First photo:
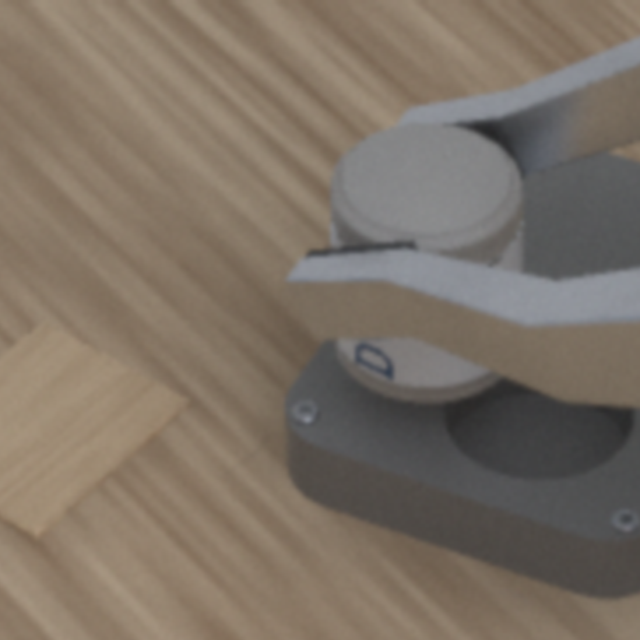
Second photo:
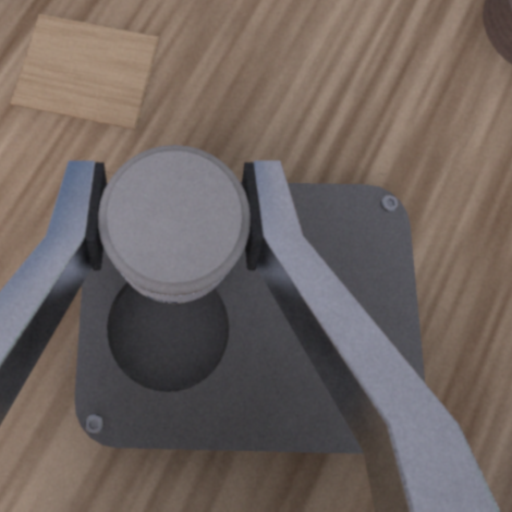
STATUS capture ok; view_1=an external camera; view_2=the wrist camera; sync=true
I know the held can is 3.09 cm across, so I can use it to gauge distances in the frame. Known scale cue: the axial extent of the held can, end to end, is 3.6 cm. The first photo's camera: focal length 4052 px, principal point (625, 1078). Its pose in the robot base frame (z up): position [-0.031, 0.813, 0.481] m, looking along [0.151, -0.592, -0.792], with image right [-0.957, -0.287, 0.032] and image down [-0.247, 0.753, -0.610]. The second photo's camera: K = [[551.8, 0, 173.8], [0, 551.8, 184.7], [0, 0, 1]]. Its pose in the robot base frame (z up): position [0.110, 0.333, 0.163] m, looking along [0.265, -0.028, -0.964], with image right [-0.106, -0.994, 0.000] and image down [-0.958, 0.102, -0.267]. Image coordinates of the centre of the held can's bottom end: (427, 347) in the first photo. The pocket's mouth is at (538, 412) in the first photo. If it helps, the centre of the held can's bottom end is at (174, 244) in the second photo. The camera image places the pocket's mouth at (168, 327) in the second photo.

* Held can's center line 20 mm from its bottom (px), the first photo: (426, 255)
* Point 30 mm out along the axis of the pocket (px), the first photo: (541, 274)
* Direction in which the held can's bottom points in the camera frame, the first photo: [-0.03, 0.61, 0.79]
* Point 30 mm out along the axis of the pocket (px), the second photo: (166, 324)
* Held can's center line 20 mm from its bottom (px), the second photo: (174, 229)
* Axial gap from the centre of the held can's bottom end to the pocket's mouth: 5.1 mm
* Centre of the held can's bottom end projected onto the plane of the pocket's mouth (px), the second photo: (174, 247)
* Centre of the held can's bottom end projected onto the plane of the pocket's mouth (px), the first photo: (427, 370)
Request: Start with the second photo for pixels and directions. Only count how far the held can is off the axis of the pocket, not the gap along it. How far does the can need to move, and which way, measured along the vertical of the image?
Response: 21.0 mm toward the bottom
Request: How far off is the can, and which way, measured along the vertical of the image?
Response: 21.0 mm toward the top
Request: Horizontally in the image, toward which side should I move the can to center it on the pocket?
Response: The left.
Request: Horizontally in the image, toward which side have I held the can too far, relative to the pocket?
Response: The right.
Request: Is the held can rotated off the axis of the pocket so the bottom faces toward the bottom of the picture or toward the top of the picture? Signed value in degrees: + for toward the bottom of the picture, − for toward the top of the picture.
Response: 0.0
